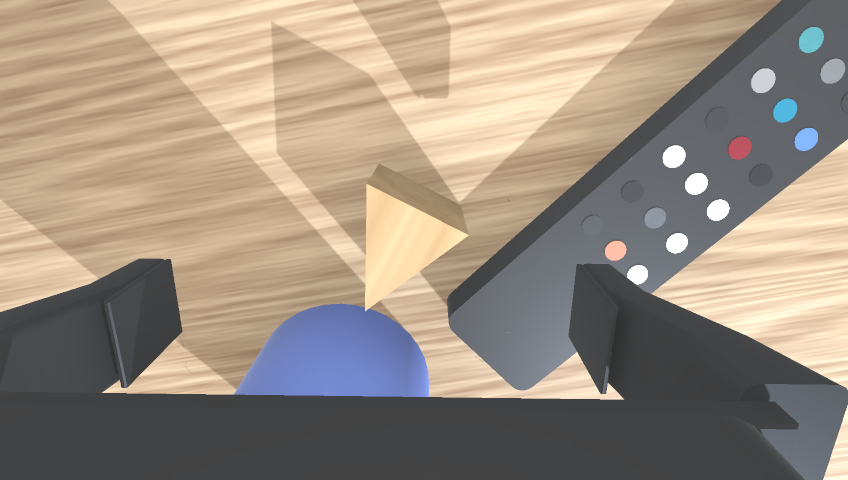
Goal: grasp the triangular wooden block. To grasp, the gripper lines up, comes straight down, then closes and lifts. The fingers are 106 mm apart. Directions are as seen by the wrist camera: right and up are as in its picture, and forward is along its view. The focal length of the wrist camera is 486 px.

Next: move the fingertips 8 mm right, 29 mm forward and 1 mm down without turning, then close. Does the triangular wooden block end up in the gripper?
Yes.
